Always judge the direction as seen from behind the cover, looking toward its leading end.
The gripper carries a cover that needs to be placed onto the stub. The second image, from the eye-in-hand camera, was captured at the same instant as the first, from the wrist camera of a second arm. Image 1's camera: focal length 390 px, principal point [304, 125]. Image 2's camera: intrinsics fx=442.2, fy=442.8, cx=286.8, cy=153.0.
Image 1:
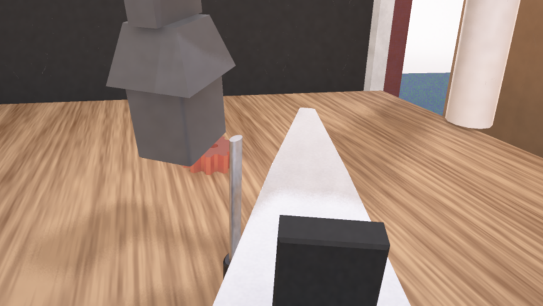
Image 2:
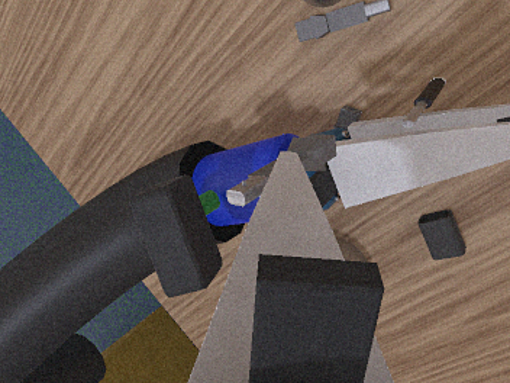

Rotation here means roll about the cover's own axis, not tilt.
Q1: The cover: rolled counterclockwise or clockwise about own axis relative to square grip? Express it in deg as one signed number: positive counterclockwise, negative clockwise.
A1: +12.7

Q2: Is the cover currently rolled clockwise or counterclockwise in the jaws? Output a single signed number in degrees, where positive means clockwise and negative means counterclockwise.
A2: -12.7
